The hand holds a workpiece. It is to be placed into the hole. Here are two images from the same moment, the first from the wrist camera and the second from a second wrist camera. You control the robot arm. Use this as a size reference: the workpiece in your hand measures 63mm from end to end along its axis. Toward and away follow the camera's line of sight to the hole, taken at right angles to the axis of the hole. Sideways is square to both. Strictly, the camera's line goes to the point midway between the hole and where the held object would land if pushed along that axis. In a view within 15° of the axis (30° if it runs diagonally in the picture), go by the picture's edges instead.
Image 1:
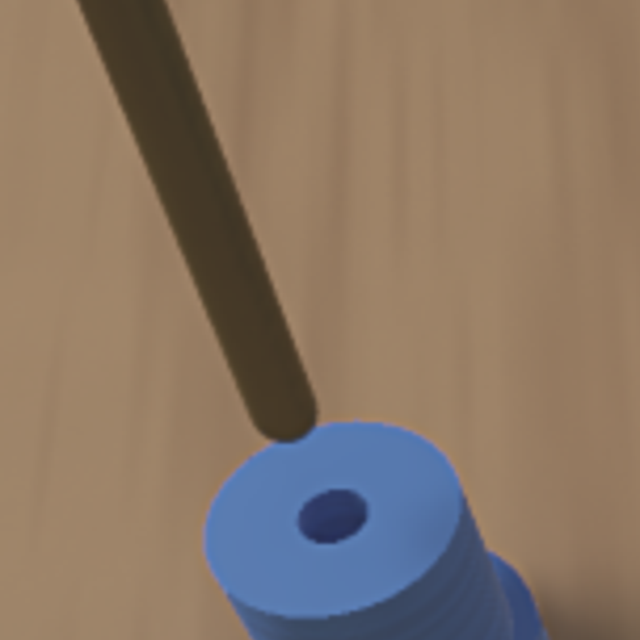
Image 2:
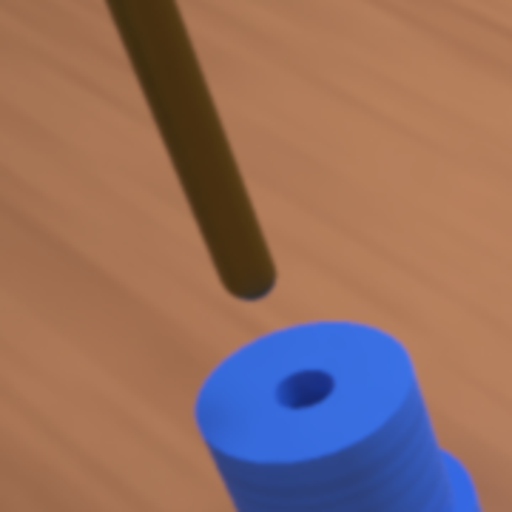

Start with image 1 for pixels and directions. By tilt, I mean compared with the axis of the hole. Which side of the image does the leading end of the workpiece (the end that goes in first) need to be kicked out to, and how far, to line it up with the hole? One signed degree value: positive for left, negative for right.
-3.6°
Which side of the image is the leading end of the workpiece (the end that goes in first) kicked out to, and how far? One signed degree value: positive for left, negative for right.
3.6°
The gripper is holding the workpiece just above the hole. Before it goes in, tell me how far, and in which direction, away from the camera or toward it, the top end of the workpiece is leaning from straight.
4.1 degrees, away from the camera
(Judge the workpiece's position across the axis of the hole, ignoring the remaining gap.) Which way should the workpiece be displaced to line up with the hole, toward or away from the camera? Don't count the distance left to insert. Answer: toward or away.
away
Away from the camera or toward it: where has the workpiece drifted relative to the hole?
Toward it
